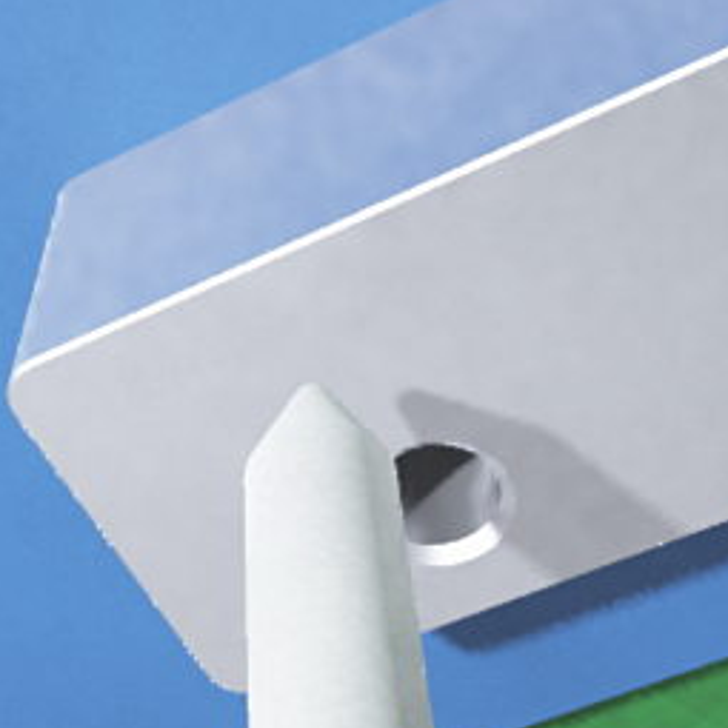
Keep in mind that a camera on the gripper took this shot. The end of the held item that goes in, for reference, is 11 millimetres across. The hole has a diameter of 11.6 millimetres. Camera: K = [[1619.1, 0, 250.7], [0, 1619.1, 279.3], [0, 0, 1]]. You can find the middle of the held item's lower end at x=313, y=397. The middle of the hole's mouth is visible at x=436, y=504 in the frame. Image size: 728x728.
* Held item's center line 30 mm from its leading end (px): x=337, y=687
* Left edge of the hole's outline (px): x=371, y=508
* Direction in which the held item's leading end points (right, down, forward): [-0.02, -0.54, 0.84]
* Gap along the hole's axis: 10 mm
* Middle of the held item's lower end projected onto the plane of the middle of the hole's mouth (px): x=312, y=325
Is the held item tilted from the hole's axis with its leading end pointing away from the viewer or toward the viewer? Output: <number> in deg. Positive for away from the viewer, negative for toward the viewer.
-1.4
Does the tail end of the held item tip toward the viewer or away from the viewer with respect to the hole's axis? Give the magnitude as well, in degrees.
Away, 1.4°
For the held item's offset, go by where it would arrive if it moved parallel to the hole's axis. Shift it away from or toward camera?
Away
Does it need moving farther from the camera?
Yes.
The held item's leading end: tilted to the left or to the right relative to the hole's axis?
Left
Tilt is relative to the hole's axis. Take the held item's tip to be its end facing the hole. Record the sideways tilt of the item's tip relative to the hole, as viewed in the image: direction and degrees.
Left, 2.2°
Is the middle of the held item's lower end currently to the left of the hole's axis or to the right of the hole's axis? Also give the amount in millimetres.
Left, 9 mm
